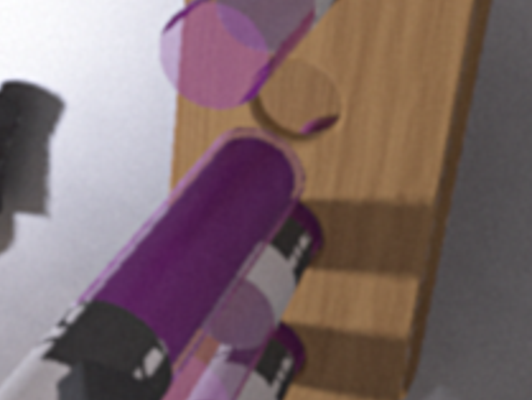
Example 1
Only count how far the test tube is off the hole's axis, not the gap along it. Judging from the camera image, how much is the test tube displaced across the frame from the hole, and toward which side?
2.4 mm toward the right
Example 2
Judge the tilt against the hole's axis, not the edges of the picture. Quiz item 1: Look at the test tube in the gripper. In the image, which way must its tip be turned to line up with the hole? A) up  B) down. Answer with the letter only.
B
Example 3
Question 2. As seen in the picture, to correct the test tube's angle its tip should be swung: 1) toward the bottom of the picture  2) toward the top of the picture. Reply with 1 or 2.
1
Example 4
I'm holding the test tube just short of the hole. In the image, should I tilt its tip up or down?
Down
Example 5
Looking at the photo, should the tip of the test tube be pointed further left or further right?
It should be pointed further left.
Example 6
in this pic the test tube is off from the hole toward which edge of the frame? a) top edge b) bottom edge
a
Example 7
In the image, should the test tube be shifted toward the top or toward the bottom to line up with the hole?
Toward the bottom
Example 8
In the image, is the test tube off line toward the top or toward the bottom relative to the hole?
Toward the top
